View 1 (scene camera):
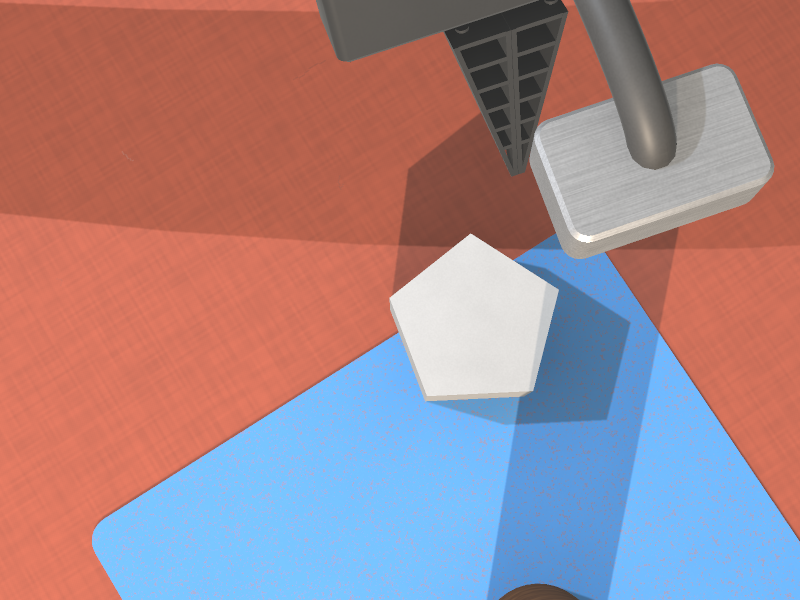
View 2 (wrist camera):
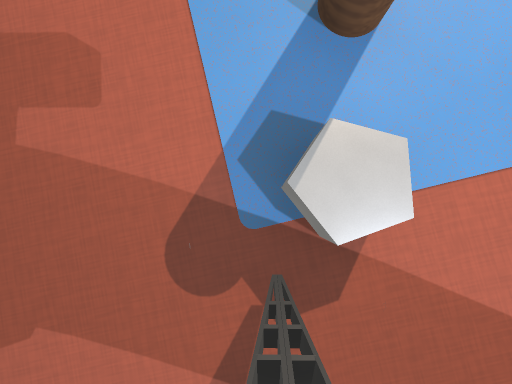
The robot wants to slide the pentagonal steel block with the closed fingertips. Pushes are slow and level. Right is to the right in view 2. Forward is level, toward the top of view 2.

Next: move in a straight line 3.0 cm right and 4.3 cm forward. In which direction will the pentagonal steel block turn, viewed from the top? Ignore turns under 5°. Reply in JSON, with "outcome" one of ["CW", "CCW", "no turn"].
{"outcome": "no turn"}
